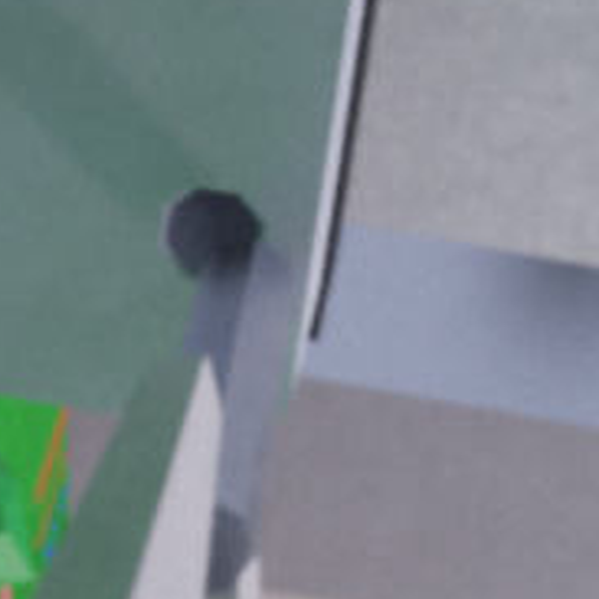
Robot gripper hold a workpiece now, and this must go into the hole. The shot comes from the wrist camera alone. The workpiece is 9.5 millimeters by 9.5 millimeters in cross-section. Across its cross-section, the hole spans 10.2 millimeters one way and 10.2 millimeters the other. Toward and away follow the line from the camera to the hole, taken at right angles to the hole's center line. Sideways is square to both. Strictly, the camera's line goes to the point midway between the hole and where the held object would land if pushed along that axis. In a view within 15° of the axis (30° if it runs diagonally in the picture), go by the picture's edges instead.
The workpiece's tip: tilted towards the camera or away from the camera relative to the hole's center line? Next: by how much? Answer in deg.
2 degrees away
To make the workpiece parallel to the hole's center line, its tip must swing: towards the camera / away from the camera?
towards
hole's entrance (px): (212, 235)
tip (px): (247, 281)
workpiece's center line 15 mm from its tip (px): (235, 339)
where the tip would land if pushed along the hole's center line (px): (249, 275)
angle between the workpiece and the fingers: 2 degrees
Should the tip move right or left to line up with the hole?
left
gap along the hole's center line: 1.6 mm
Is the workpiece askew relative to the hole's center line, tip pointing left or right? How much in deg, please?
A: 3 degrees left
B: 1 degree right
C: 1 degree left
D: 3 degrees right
A
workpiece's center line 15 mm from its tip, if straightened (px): (227, 342)
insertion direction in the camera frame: [0.08, -0.50, 0.86]
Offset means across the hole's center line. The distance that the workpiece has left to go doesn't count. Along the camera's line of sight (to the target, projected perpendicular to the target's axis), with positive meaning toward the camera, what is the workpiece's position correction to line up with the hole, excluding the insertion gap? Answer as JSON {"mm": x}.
{"mm": 2.9}
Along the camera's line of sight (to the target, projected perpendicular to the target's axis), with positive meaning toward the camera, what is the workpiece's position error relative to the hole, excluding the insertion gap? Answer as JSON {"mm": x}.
{"mm": -2.9}
